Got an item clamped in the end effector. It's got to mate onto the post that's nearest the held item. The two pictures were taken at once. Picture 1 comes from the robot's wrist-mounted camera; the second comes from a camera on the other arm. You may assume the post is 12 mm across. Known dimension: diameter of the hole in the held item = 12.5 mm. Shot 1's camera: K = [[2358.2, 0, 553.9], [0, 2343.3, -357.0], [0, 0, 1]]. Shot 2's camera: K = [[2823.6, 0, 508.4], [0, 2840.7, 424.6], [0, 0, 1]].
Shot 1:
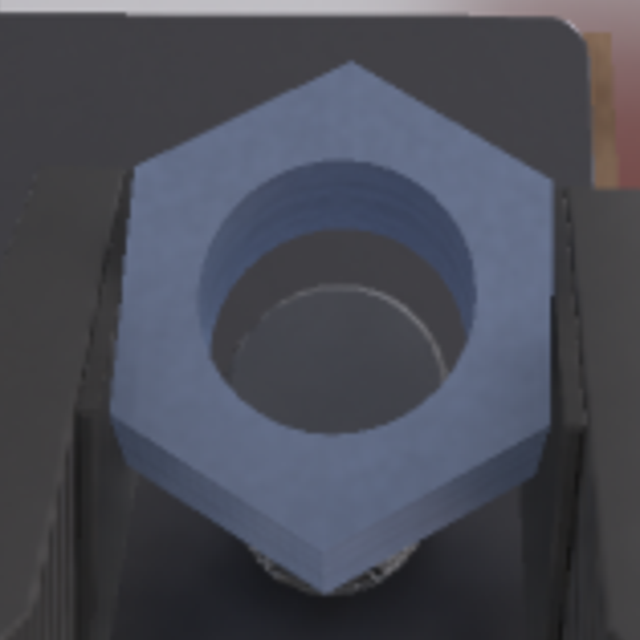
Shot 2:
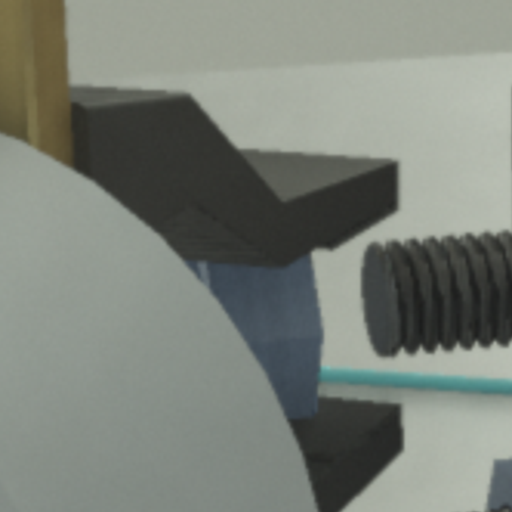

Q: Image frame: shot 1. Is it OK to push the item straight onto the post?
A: Yes. It's lined up and straight, so slide it straight on.
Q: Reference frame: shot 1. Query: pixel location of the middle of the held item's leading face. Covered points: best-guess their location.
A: (338, 353)
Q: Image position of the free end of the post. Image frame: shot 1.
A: (336, 393)
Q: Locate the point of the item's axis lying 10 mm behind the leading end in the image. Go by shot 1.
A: (337, 294)
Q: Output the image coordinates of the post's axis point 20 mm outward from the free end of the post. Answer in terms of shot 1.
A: (340, 277)
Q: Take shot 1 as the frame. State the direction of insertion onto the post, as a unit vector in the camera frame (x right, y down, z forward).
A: [-0.08, 0.53, 0.85]
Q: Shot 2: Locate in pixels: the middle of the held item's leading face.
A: (298, 306)
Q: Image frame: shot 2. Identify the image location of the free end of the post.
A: (374, 300)
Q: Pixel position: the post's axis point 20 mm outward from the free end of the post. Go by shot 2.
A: (174, 317)
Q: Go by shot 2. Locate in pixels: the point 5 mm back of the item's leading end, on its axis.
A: (248, 311)
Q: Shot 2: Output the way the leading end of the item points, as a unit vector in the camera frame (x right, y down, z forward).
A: [0.96, -0.11, 0.27]
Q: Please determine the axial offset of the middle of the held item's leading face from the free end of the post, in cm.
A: 0.76 cm
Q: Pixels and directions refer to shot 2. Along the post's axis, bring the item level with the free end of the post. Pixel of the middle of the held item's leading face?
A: (374, 299)
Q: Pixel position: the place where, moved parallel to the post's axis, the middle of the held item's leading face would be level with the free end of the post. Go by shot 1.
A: (337, 393)
